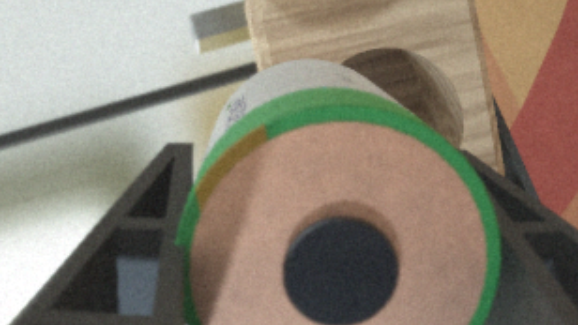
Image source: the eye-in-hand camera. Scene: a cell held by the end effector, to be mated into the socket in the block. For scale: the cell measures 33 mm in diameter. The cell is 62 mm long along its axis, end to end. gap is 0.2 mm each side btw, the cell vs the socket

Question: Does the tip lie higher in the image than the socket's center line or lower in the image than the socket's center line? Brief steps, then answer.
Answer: Tip at (307, 155), socket at (386, 128)
Gap along the axis ≈ 29.7 mm
Pushed straight in, it lands at (293, 125)
Its miss has a component of 3.6 px toward the top of the picture
Scale that way ≈ 4.8 px/mm
Offset = 3.6 / 4.8 = 0.8 mm
Final answer: higher
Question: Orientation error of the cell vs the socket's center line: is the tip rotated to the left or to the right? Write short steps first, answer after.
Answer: Tip at (307, 155)
50 mm back along its center line: (331, 239)
If it were straight, that would be at (350, 249)
The difference has a component of 19.3 px to the left
At about 8.87 px/mm, that's 19.3 / 8.87 = 2.2 mm
Its back end leans asin(2.2 / 50) = 3° that way, so its tip points to the right
Final answer: right
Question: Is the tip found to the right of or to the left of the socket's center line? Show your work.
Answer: Tip at (307, 155), socket at (386, 128)
Gap along the axis ≈ 29.7 mm
Pushed straight in, it lands at (293, 125)
Its miss has a component of 93.3 px to the left
Scale that way ≈ 4.81 px/mm
Offset = 93.3 / 4.81 = 19.4 mm
Final answer: left
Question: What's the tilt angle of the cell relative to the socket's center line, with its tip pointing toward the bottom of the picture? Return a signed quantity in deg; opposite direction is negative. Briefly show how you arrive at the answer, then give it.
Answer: Tip at (307, 155)
50 mm back along its center line: (331, 239)
If it were straight, that would be at (350, 249)
The difference has a component of 10.7 px toward the top of the picture
At about 8.49 px/mm, that's 10.7 / 8.49 = 1.3 mm
Its back end leans asin(1.3 / 50) = 1° that way, so its tip points toward the bottom of the picture
Final answer: +1
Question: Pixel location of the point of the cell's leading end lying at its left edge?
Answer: (210, 155)
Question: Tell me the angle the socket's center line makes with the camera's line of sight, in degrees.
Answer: 15
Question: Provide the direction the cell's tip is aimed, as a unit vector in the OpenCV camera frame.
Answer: [0.05, -0.08, 1.00]
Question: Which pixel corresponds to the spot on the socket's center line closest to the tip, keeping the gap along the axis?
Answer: (418, 158)
